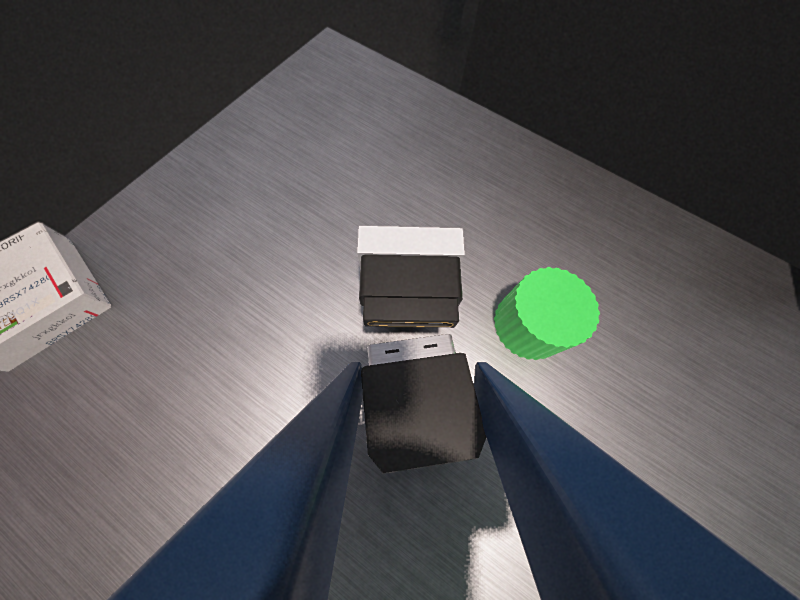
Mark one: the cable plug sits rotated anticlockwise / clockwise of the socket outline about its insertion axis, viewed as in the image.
anticlockwise
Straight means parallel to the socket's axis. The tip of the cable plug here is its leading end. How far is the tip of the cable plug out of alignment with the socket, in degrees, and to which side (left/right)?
8.5 degrees, left
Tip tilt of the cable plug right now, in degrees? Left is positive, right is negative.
+8.5°
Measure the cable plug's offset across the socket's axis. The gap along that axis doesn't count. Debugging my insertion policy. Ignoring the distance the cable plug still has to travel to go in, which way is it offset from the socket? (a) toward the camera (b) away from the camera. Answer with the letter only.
a
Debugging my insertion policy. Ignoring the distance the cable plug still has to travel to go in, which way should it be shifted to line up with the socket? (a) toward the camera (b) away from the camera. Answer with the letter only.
b
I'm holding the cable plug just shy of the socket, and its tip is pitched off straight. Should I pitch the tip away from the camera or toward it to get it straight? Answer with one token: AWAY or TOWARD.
TOWARD
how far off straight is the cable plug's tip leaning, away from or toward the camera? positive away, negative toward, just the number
+9.4°
